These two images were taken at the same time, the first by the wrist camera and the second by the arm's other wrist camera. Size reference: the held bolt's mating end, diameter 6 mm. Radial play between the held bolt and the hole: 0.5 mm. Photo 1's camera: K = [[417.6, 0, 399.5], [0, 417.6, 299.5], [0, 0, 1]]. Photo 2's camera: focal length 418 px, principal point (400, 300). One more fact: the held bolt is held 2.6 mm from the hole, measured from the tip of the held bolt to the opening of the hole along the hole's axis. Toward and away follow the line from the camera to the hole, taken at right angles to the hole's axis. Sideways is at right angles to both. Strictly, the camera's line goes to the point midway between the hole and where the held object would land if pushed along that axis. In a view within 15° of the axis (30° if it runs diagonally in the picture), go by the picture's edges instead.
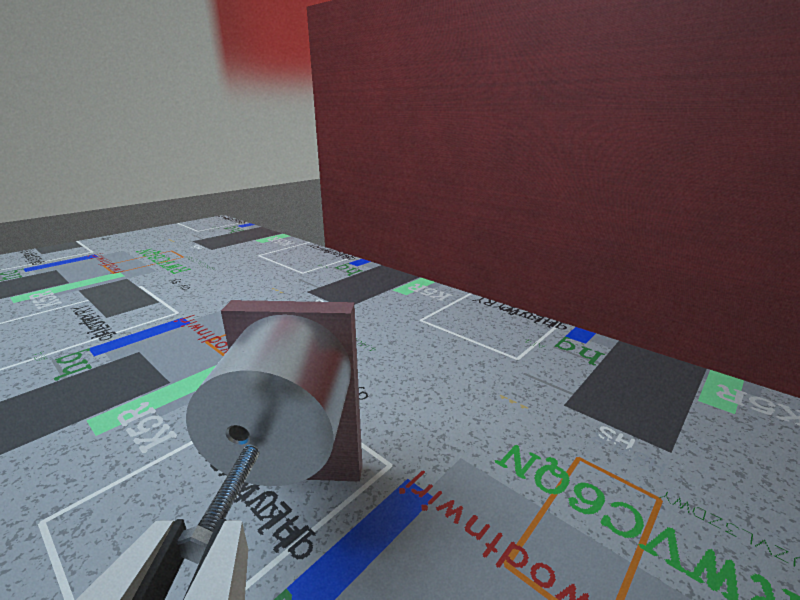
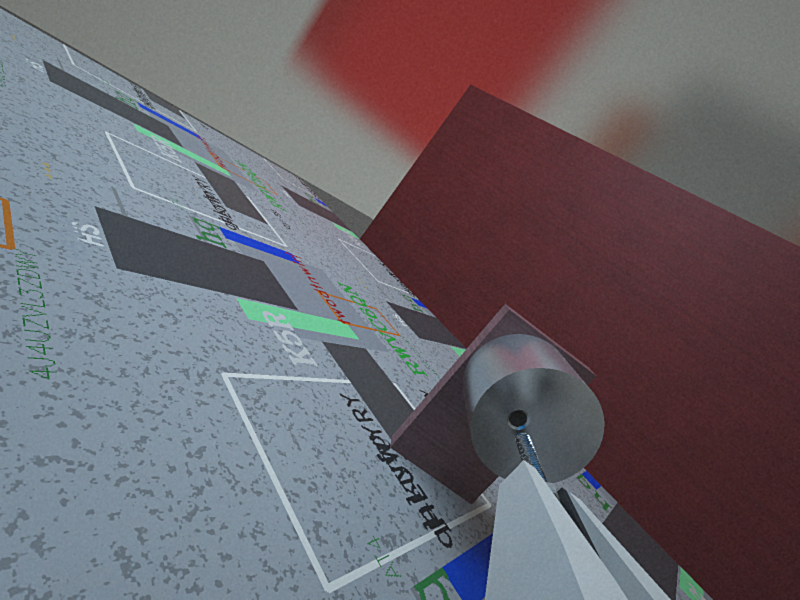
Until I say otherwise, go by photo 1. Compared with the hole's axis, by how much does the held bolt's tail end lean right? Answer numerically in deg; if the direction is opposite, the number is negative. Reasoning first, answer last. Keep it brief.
Leading end at (252, 450)
30 mm back along its center line: (207, 529)
If it were straight, that would be at (213, 529)
The difference has a component of 5.3 px left
At about 3.61 px/mm, that's 5.3 / 3.61 = 1.5 mm
Its tail end leans asin(1.5 / 30) = 3° that way, so its leading end points right
=> -3
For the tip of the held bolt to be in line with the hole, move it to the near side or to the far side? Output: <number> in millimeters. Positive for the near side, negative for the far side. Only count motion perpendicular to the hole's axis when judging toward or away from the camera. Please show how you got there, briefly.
Photo 1: leading end at (252, 450), hole at (237, 434)
Photo 2: leading end at (522, 439), hole at (518, 419)
Let g be the gap along the axis, d the offset away from photo 1's camera, and s the offset to the right in photo 1
s ≈ 6.8 mm
In photo 1 it looks 2.6 mm out along the axis: 0.74 g + 0.68 d - 0.02 s = 2.6
In photo 2 it looks -1.2 mm across the axis (right is positive): -1.0 d + 0.01 s = -1.2
Solving: g = 2.5 mm, d = 1.3 mm
=> +1.3
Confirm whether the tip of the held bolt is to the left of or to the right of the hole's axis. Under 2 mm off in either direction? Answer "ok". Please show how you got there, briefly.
Leading end at (252, 450), hole at (237, 434)
Gap along the axis ≈ 2.6 mm
Pushed straight in, it lands at (254, 445)
Its miss has a component of 19.8 px right
Scale that way ≈ 2.9 px/mm
Offset = 19.8 / 2.9 = 6.8 mm
=> right
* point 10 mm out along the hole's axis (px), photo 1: (225, 456)
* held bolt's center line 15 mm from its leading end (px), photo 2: (530, 461)
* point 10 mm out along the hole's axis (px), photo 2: (524, 433)
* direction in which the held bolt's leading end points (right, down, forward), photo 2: [0.11, -0.20, 0.97]
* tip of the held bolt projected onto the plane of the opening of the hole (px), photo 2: (521, 435)
